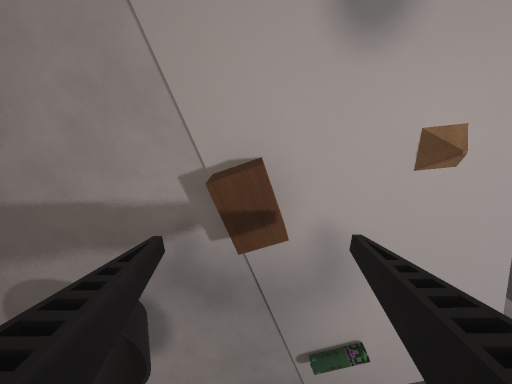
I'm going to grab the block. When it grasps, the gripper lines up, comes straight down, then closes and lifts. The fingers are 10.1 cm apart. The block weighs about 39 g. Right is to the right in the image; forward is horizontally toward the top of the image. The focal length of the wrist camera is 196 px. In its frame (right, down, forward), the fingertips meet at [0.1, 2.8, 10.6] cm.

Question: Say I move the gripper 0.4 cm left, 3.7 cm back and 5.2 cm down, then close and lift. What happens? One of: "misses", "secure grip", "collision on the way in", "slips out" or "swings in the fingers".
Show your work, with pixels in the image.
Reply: Open fingertips: [192, 242] and [311, 242]
Their height above the table: 1.2 cm
Way in: clear.
The fingers overlap it by 1.2 cm from their tips.
They meet a corner or a slope.
That's too steep for friction to hold.
Answer: slips out

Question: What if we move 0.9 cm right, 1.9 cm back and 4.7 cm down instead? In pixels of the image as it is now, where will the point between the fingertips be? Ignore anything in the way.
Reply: [268, 227]

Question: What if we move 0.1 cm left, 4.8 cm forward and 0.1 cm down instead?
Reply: [253, 152]

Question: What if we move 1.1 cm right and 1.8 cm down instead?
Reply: [275, 225]

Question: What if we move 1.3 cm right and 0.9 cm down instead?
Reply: [278, 233]

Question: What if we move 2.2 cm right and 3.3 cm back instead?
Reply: [293, 289]

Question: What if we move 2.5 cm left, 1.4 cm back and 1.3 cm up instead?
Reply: [207, 282]
